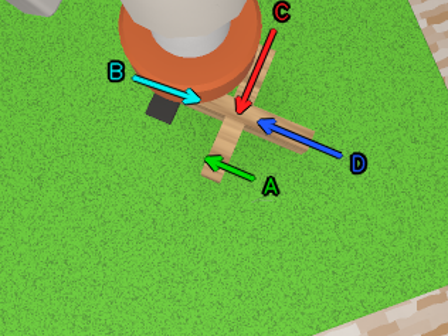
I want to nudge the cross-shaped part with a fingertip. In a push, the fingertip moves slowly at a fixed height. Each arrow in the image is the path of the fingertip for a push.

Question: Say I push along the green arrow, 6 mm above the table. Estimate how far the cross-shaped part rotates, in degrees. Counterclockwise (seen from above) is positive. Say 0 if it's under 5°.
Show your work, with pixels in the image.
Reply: The push goes from (252, 178) to (207, 159).
In the image, it goes mostly left.
The center of mass is at (238, 114).
The push's line passes below the center of mass.
Pushing left, below the center of mass, turns it clockwise.
Answer: -23
